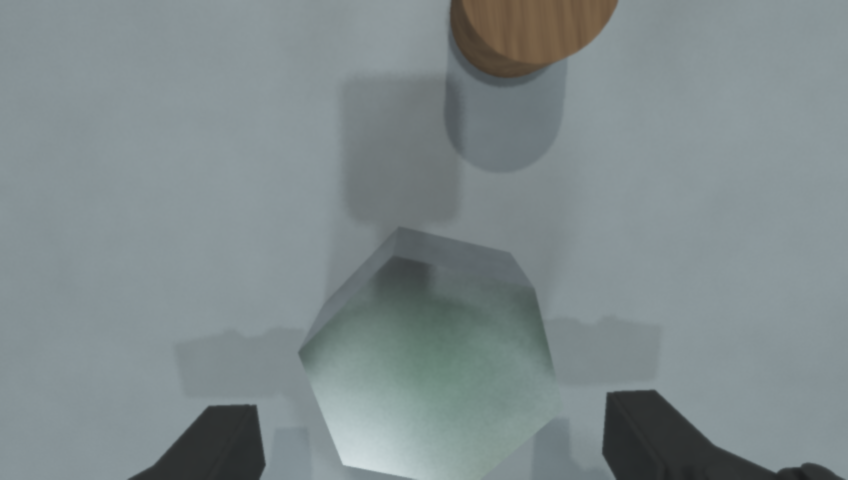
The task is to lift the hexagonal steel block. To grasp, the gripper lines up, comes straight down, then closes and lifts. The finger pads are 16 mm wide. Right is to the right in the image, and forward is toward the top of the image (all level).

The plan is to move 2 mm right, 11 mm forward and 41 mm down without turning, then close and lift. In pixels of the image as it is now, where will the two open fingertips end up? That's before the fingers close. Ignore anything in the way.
(311, 310) and (559, 301)

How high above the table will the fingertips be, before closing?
6 mm

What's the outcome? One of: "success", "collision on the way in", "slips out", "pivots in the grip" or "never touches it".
success

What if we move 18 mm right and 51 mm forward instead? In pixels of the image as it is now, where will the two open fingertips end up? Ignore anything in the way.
(330, 210) and (722, 195)

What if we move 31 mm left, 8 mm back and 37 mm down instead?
(205, 377) and (453, 368)
